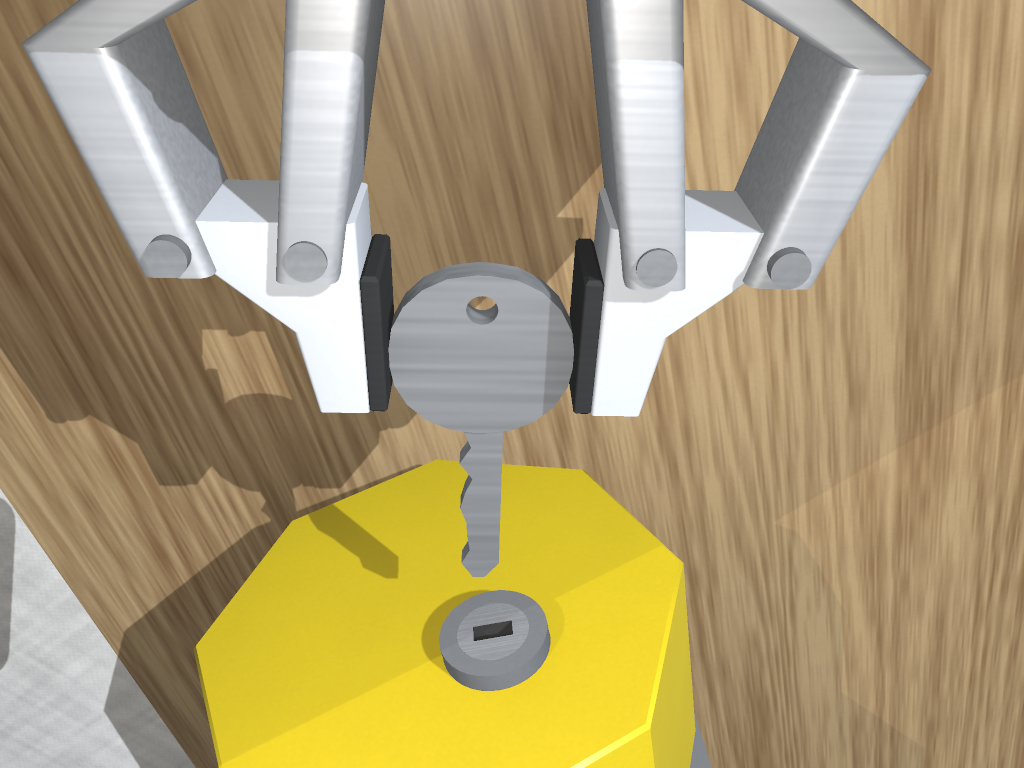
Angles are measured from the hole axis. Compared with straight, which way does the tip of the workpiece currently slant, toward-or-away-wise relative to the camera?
Away from the camera
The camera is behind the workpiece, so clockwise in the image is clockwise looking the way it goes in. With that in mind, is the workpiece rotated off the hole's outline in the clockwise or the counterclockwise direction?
It's rotated off in the clockwise direction.
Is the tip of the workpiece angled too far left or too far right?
Too far left
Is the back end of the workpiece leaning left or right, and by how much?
Right, 10°
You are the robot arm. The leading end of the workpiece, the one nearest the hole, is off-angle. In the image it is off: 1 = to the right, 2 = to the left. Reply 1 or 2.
2
